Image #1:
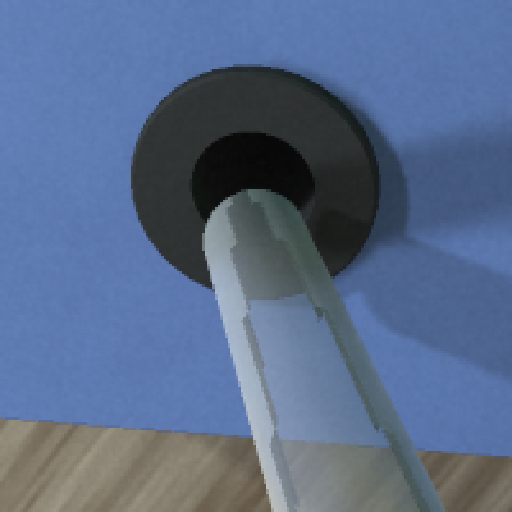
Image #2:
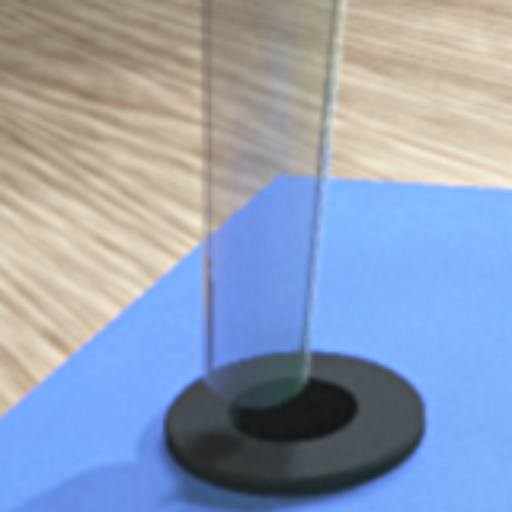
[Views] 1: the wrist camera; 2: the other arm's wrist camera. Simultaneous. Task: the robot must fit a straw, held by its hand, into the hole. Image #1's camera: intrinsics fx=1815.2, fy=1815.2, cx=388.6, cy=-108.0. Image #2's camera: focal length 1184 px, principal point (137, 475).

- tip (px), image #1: (255, 239)
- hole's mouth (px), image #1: (253, 189)
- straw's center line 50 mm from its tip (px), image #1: (325, 429)
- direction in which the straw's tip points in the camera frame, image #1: [-0.17, -0.08, 0.98]
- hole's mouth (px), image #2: (292, 408)
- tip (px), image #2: (255, 367)
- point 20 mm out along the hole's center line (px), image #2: (281, 208)
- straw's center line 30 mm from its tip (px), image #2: (268, 89)
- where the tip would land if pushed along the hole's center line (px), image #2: (258, 408)
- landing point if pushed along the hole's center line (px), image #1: (262, 218)
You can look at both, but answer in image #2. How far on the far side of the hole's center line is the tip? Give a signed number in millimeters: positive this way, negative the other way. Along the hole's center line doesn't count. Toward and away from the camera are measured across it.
+0.5
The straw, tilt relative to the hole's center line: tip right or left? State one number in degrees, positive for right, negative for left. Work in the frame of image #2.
-5
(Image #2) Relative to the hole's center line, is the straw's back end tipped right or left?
right
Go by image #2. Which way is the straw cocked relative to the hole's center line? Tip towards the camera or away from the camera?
away
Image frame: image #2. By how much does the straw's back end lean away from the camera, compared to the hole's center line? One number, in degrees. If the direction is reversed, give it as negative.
-19
